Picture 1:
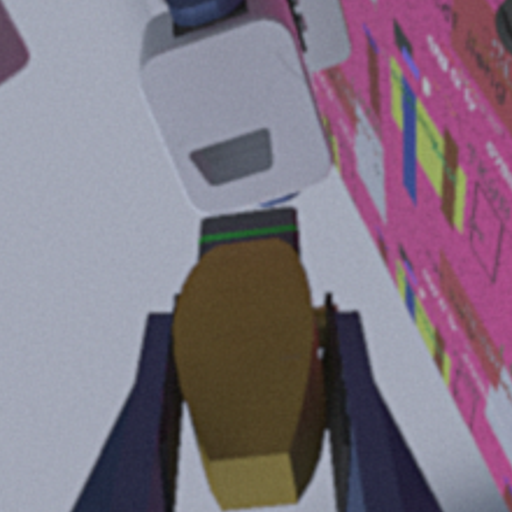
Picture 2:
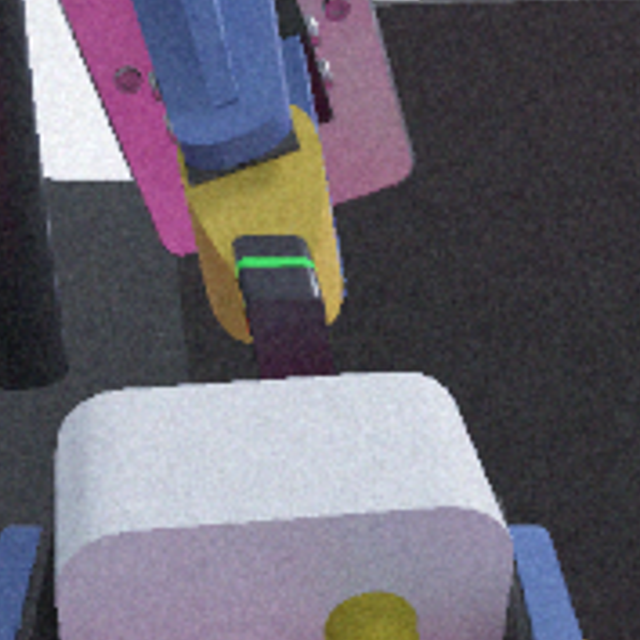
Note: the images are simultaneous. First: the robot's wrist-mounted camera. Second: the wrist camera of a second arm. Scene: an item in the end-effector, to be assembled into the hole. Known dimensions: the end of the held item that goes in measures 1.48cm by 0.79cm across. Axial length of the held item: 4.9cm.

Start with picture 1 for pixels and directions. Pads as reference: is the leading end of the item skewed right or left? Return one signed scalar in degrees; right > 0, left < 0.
0

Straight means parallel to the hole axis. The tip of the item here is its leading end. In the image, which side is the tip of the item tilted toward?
Right

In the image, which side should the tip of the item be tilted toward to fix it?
Left

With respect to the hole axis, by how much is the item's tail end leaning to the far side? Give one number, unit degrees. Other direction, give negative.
1

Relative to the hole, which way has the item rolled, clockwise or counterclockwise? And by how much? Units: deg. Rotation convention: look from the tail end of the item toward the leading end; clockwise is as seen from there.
10 deg clockwise

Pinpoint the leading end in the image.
(251, 231)

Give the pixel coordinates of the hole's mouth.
(235, 159)

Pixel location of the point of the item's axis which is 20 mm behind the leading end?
(252, 313)

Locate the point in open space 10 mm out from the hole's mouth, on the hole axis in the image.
(237, 187)

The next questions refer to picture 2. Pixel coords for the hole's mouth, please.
(331, 480)

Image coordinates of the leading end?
(293, 350)

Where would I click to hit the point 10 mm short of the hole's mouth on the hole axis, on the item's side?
(314, 416)

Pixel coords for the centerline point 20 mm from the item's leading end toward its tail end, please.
(269, 251)

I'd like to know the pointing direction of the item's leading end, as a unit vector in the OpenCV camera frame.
[0.12, 0.62, -0.77]

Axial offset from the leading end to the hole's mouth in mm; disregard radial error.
24.6 mm

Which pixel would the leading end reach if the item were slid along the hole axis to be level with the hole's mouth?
(331, 496)

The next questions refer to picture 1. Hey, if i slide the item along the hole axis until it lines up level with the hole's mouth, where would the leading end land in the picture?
(244, 156)
